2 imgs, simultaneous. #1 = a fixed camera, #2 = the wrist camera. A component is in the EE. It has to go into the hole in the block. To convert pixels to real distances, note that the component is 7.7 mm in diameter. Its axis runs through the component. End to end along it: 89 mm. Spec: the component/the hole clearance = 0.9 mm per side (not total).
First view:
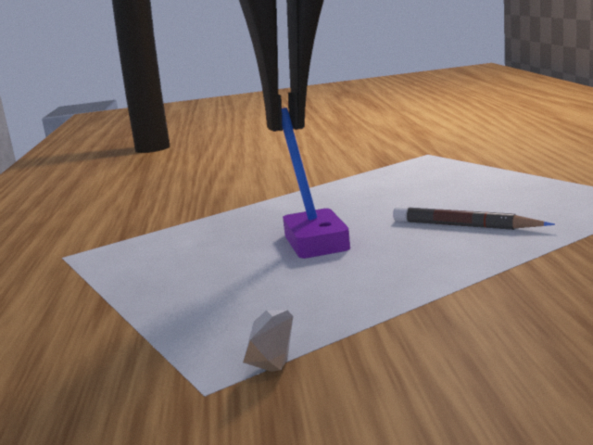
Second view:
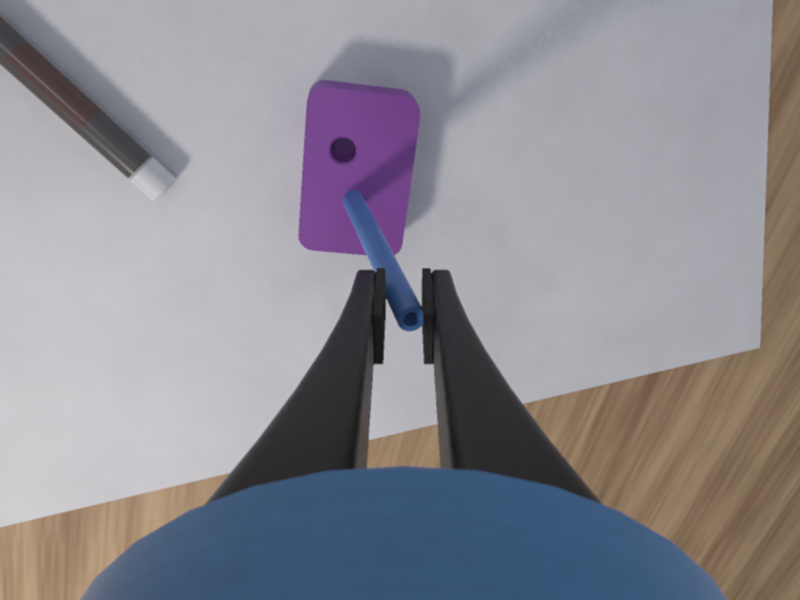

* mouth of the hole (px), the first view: (324, 224)
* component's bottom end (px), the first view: (312, 218)
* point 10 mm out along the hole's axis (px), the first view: (323, 212)
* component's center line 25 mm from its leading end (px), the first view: (304, 188)
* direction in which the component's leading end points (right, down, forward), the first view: [0.26, 0.91, 0.31]
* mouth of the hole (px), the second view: (343, 150)
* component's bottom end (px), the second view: (353, 199)
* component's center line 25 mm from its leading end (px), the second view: (365, 225)
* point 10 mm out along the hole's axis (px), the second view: (343, 157)
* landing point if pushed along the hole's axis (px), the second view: (353, 199)
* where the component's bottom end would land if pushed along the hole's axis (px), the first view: (312, 218)
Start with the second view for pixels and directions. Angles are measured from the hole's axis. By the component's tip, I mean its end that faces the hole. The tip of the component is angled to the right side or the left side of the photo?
It is angled to the left side.
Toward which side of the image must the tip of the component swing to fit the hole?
Right
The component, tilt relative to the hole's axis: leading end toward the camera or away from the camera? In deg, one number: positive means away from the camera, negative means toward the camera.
-2
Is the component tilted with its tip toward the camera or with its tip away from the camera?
It's tilted 2° with its tip toward the camera.
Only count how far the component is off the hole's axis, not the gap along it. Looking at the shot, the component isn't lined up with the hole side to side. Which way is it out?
Right
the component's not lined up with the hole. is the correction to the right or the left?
to the left
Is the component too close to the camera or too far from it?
Too far
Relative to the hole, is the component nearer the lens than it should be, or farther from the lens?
Farther
